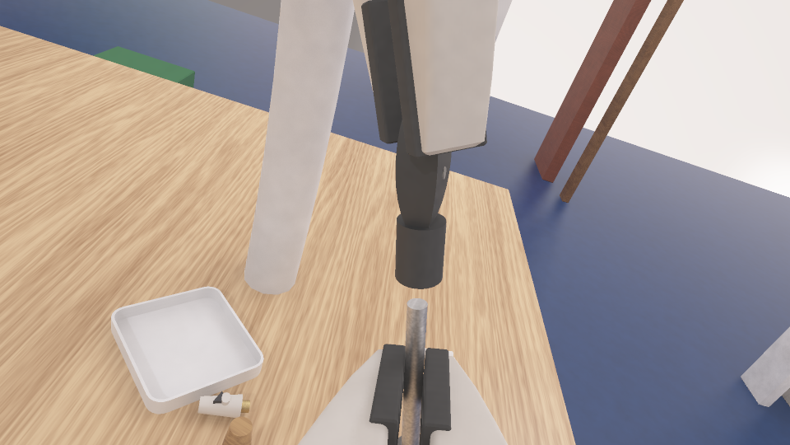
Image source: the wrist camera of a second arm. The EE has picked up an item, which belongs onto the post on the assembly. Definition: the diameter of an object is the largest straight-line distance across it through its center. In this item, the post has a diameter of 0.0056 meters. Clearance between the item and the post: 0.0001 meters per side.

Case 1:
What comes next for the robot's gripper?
It's lined up and straight, so slide it straight on.
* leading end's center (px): [418, 277]
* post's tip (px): [417, 303]
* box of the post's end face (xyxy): [407, 298, 427, 309]
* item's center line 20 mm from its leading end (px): [422, 207]
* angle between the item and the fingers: 10°
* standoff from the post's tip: 8.3 mm
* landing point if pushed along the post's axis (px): [417, 303]
